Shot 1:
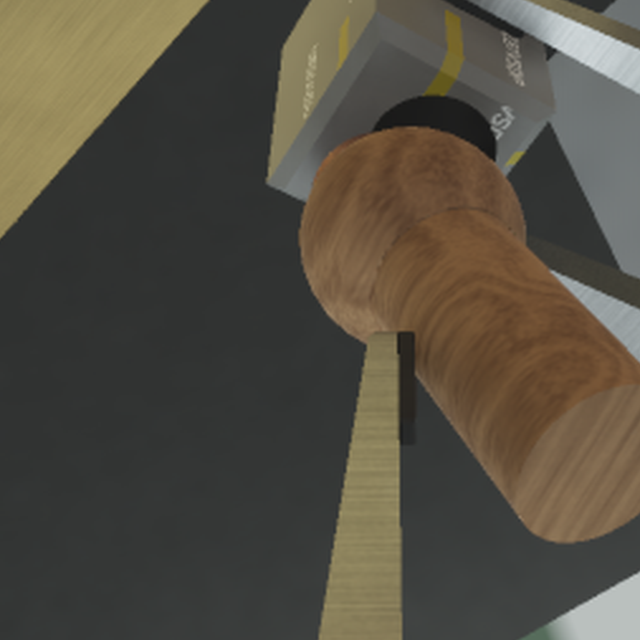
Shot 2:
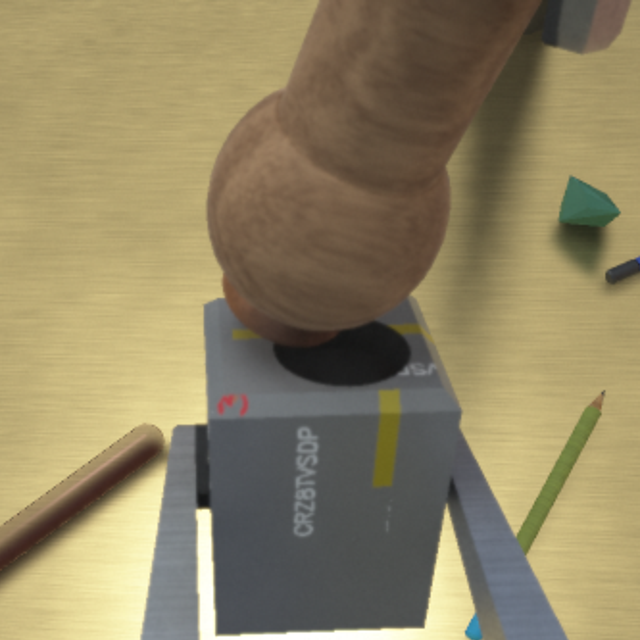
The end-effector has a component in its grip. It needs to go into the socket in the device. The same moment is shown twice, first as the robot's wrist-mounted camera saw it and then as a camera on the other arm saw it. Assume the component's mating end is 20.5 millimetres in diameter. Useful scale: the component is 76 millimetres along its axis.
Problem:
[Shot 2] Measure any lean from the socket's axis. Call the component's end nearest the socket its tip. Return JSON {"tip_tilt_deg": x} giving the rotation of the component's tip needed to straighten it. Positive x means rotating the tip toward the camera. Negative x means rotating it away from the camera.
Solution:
{"tip_tilt_deg": 14}
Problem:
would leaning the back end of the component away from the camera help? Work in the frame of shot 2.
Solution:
yes
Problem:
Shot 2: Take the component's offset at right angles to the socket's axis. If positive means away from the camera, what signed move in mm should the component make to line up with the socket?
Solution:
-5.9 mm
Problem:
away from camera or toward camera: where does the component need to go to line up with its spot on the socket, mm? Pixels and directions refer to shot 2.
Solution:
toward camera, 5.9 mm
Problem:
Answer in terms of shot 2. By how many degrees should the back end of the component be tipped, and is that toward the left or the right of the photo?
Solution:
19°, toward the left.
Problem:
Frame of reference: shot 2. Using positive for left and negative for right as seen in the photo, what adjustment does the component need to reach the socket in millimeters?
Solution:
-9.6 mm
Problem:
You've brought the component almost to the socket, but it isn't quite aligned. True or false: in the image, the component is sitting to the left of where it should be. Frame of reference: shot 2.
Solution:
True
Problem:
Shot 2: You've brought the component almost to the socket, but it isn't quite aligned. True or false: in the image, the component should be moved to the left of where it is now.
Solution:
False
